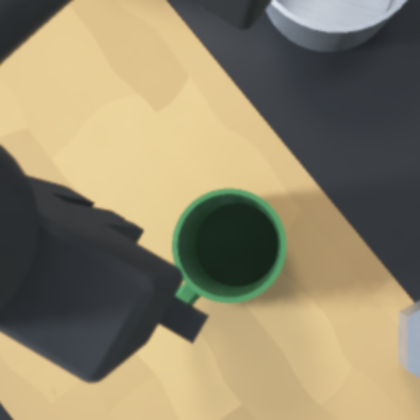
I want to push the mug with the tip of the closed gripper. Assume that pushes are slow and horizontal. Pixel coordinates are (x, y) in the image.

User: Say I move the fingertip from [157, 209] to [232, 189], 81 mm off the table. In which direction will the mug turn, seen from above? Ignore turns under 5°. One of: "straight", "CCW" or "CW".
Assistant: CW
